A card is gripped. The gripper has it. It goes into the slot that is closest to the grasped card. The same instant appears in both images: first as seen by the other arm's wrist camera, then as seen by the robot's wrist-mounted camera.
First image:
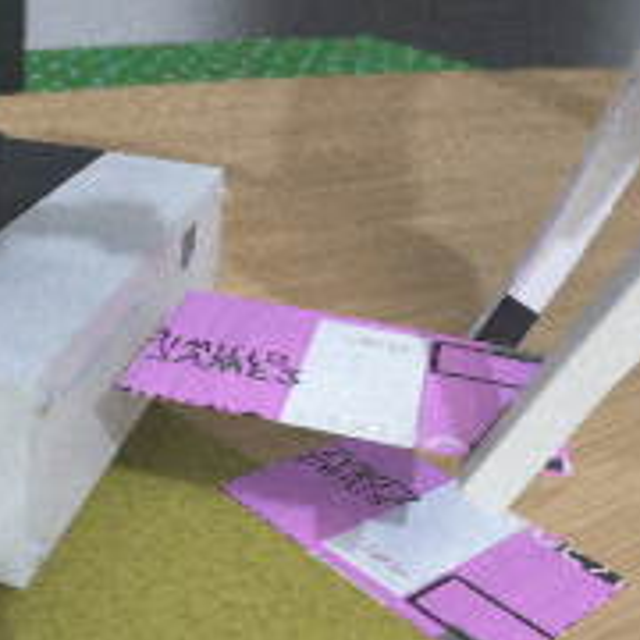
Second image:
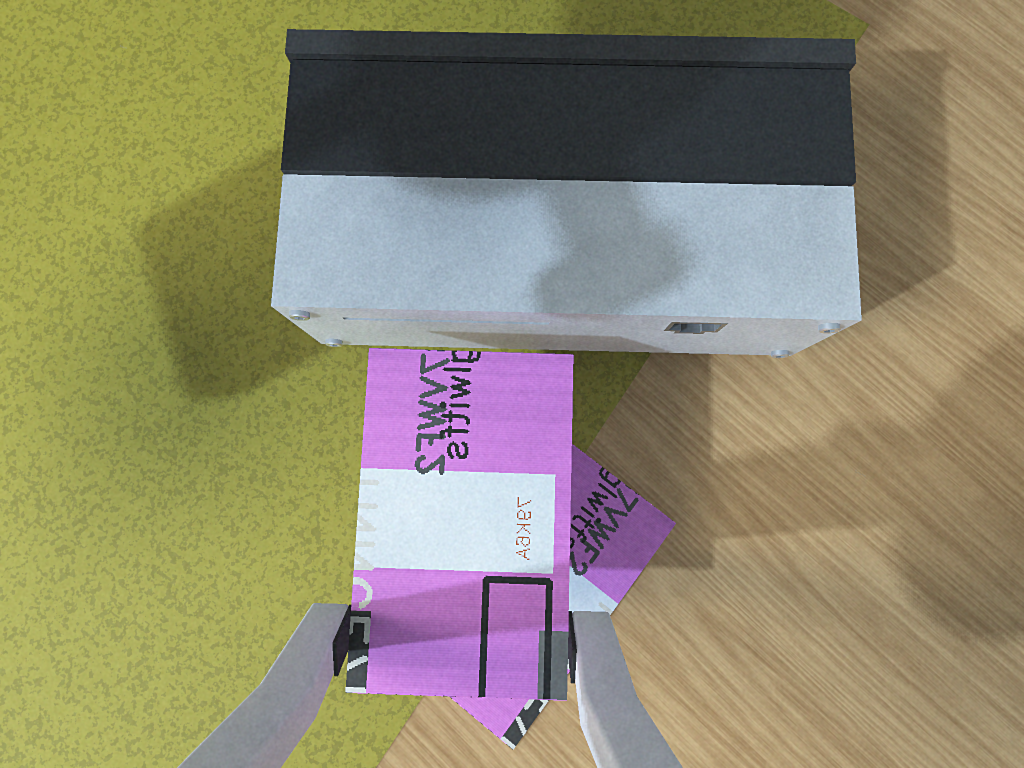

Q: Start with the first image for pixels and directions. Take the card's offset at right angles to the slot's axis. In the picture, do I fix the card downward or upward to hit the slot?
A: Fix it downward in the picture.
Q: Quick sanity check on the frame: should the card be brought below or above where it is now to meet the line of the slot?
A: Below
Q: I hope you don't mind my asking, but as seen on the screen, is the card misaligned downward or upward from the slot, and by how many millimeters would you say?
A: Upward, 3.8 mm
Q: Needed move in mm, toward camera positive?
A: 6.1 mm
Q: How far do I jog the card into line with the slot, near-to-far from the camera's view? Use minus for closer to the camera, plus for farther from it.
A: -6.1 mm
